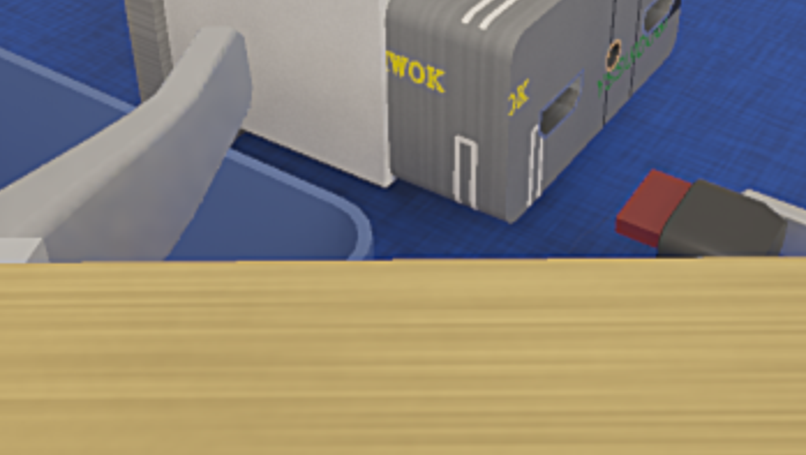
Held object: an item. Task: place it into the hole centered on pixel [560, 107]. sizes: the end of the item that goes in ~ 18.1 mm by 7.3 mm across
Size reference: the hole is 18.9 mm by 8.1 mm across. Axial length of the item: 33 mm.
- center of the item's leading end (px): x=632, y=204
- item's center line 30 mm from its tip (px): x=758, y=252
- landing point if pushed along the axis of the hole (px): x=538, y=168
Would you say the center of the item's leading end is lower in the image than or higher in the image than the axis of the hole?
lower
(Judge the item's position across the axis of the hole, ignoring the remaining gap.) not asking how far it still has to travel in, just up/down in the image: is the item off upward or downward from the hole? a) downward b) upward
a
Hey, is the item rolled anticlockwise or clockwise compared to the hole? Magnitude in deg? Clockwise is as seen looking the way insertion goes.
anticlockwise, 4°
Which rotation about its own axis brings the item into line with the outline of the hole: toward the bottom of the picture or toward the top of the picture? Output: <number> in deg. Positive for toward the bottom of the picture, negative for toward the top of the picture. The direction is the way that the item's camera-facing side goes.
-4
